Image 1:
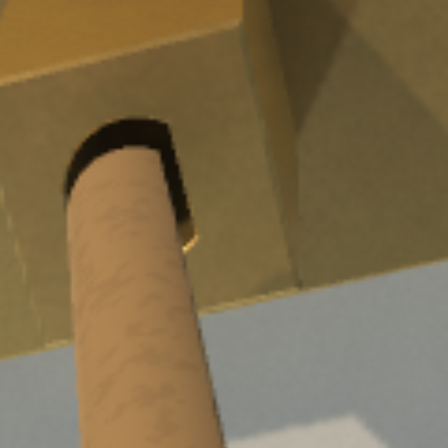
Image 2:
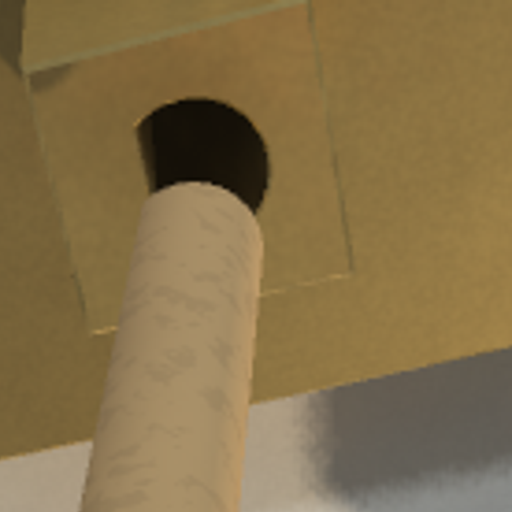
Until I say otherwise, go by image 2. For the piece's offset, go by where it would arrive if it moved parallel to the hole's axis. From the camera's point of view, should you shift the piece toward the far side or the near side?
The near side
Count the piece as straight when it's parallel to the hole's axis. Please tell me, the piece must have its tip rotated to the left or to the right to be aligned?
To the left.
